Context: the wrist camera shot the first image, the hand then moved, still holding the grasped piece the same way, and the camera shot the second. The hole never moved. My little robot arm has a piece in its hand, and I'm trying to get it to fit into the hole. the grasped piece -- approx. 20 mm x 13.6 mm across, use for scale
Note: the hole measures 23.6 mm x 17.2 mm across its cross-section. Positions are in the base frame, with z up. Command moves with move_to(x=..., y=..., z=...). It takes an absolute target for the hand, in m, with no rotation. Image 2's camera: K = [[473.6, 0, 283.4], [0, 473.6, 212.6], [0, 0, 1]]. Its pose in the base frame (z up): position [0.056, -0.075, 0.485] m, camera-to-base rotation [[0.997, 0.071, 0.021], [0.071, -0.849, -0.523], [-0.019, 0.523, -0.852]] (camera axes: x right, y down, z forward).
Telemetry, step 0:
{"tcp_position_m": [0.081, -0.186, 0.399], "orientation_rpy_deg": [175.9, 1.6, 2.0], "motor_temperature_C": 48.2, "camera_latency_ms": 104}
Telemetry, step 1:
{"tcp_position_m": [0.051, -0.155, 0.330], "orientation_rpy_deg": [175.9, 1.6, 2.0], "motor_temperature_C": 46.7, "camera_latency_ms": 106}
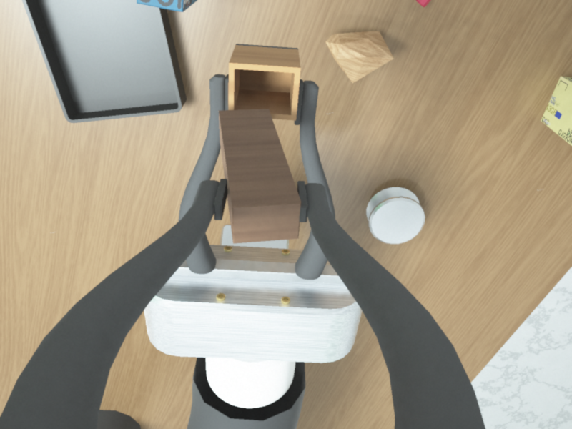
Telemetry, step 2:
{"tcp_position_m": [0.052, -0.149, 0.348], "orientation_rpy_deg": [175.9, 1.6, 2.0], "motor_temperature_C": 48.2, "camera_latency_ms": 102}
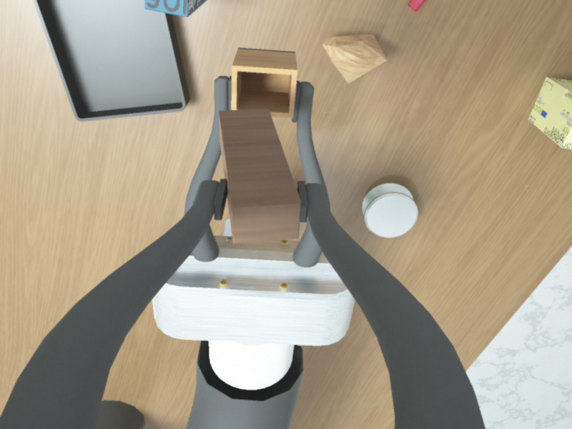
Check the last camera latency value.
102 ms
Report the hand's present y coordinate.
-0.149
